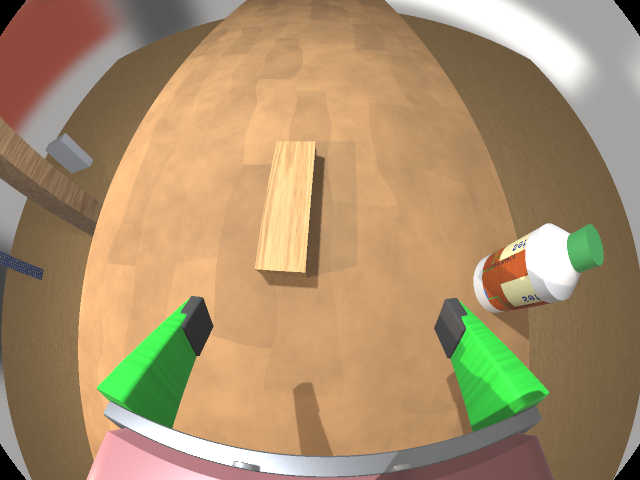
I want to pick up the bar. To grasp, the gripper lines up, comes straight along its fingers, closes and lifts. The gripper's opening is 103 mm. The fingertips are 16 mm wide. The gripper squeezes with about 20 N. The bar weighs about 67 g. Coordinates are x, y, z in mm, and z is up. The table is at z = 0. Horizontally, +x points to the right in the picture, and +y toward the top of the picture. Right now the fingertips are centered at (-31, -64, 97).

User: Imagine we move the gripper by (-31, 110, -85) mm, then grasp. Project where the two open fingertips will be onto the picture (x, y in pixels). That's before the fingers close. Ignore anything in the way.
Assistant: (236, 195) and (345, 194)

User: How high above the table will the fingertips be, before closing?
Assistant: 12 mm

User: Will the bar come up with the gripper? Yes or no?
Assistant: Yes

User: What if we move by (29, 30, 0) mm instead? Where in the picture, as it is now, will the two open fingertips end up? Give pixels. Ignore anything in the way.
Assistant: (274, 248) and (479, 248)

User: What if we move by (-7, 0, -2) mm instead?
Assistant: (198, 311) and (422, 316)
